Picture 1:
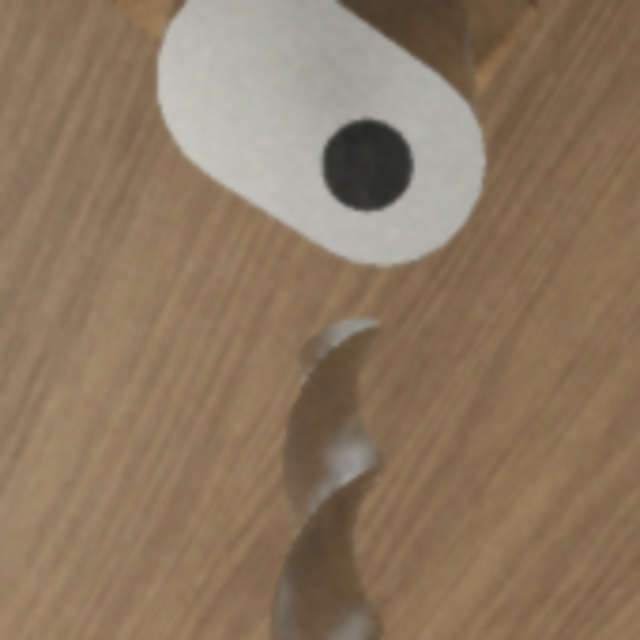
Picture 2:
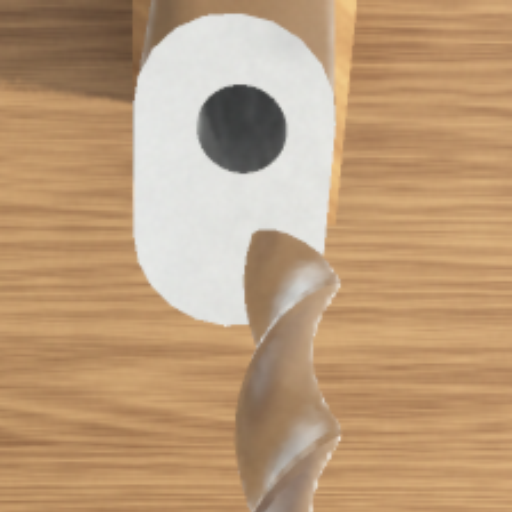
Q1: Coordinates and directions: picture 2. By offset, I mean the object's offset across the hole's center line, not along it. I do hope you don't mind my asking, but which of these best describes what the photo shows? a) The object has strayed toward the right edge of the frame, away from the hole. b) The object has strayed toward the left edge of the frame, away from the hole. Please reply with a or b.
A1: a
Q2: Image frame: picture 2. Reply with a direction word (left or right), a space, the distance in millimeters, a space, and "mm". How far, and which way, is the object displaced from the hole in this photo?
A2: right 6.3 mm
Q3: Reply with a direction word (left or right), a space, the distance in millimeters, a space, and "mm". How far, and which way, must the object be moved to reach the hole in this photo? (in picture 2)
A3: left 6.3 mm
